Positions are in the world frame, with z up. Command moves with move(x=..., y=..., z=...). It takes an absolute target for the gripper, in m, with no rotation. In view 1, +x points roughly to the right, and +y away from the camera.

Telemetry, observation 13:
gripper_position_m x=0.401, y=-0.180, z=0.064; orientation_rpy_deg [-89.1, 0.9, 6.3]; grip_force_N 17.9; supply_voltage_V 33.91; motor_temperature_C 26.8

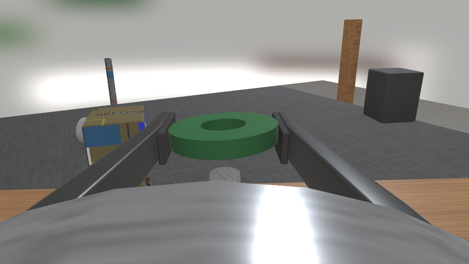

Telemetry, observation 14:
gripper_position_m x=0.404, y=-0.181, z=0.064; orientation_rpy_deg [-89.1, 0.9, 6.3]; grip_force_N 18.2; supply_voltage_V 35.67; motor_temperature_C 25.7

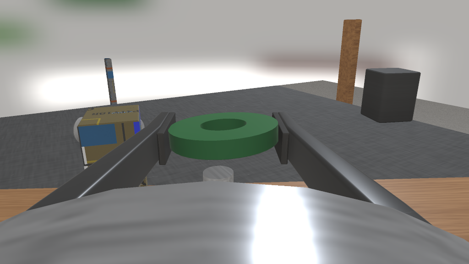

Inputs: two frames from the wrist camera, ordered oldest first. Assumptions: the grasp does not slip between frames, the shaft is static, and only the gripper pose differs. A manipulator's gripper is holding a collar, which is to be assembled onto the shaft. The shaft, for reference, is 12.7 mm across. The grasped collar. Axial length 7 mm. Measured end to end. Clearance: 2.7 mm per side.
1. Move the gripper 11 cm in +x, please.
move(x=0.514, y=-0.181, z=0.064)
